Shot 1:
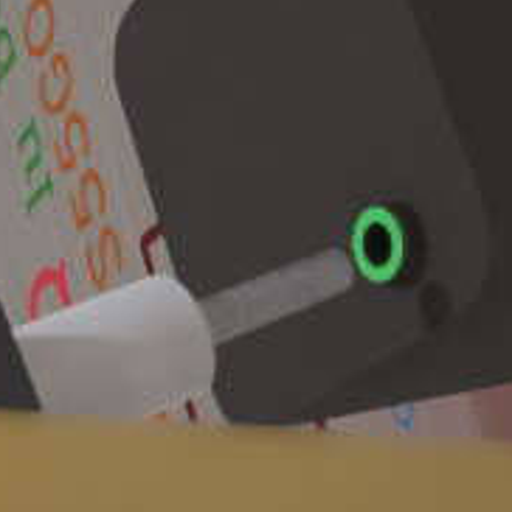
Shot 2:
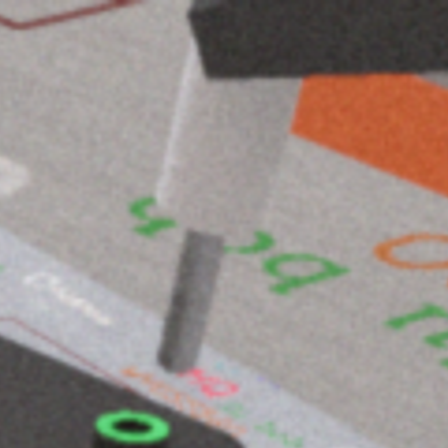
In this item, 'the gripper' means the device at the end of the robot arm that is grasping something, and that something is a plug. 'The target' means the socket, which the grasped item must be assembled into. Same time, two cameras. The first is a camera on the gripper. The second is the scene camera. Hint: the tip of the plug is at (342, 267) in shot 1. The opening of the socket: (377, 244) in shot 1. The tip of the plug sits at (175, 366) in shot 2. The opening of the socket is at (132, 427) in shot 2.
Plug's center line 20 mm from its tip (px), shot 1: (155, 343)
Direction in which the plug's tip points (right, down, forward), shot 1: [0.86, -0.36, 0.35]
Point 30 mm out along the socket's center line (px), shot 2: (163, 131)
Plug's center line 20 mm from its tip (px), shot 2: (217, 187)
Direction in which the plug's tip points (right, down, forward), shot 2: [-0.11, 0.76, 0.64]
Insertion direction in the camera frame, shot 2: [-0.03, 0.87, 0.49]
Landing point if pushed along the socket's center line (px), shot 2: (168, 429)
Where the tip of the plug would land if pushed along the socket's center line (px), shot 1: (401, 258)
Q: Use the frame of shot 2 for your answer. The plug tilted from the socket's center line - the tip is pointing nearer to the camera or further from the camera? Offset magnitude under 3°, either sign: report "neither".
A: Further
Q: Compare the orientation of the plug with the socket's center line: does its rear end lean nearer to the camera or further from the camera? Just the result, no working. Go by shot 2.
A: Nearer
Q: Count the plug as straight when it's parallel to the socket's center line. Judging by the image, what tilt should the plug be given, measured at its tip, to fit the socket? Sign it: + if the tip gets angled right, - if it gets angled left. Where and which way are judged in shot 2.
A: 6°
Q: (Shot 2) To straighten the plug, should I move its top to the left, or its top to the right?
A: Top to the left
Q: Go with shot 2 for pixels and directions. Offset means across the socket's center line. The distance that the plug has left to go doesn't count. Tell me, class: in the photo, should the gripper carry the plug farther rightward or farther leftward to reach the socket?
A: It should carry it farther leftward.
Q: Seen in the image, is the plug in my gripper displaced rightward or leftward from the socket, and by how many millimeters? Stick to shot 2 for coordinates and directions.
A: Rightward, 3.5 mm
